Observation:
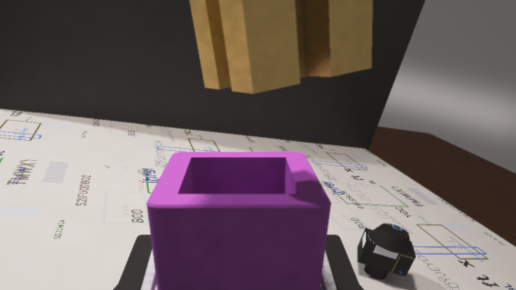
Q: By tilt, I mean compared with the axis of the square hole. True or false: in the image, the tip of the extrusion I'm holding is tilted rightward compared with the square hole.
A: True
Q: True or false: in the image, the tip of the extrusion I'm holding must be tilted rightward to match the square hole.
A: False
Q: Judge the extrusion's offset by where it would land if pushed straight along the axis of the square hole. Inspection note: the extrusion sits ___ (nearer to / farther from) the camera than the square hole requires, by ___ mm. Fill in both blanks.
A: Nearer to, 4.5 mm
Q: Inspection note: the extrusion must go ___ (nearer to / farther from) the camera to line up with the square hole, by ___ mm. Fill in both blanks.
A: Farther from, 4.5 mm
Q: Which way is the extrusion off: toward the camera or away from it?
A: Toward the camera, 4.5 mm.
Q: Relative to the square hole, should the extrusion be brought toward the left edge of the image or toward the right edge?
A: It should be brought toward the left edge.
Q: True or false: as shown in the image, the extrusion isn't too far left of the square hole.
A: True
